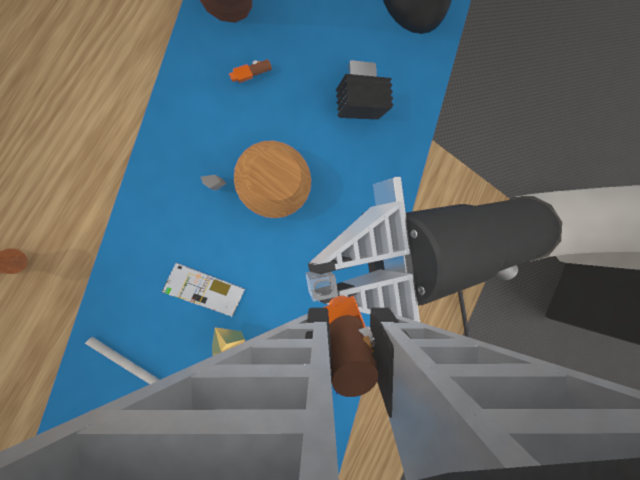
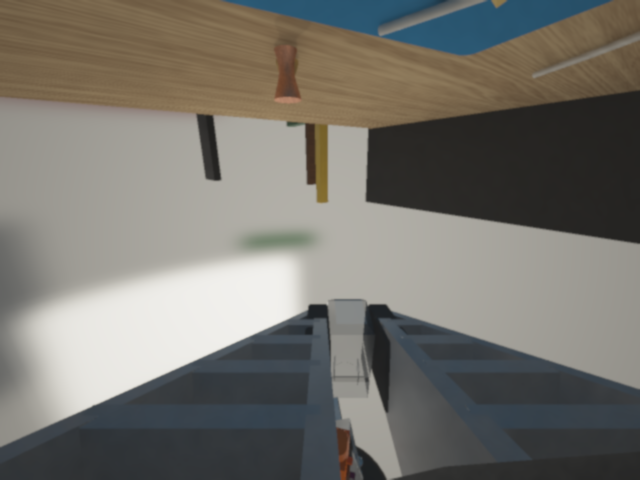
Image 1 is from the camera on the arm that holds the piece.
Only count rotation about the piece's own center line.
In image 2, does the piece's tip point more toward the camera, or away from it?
Toward
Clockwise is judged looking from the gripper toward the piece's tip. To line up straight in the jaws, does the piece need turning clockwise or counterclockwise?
Clockwise
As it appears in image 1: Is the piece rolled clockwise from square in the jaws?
No
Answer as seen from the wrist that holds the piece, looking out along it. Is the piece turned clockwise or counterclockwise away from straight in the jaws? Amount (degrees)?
Counterclockwise, 22 degrees
